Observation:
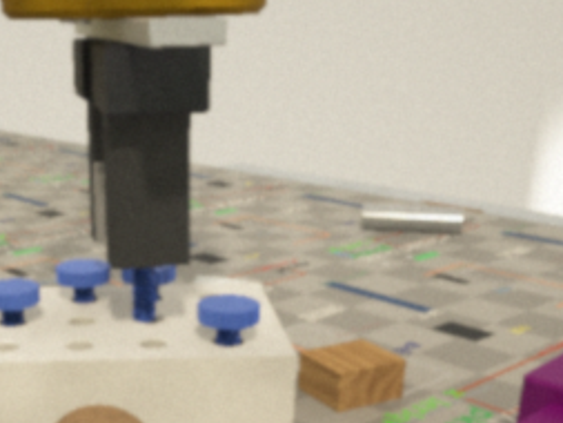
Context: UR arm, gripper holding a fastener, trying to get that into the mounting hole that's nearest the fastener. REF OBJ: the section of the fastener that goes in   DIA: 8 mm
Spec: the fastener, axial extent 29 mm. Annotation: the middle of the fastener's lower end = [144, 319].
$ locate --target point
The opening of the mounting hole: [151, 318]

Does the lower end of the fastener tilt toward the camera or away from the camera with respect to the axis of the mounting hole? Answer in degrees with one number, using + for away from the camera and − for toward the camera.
0
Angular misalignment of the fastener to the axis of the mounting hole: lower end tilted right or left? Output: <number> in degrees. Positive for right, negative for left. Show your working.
Lower end at [144, 319]
10 mm back along its center line: [143, 290]
If it were straight, that would be at [143, 290]
The difference has a component of 0.0 px left
At about 3.05 px/mm, that's 0.0 / 3.05 = 0.0 mm
Its top leans asin(0.0 / 10) = 0° that way
So: 0
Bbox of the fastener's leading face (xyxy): [132, 315, 155, 322]
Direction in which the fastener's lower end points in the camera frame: [0.02, 0.92, 0.39]
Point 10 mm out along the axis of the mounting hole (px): [150, 289]
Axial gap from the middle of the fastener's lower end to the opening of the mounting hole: 0.2 mm
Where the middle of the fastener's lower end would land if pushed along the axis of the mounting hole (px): [144, 319]
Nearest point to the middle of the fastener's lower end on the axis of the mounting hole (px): [151, 318]
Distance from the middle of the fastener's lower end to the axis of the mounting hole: 2.3 mm
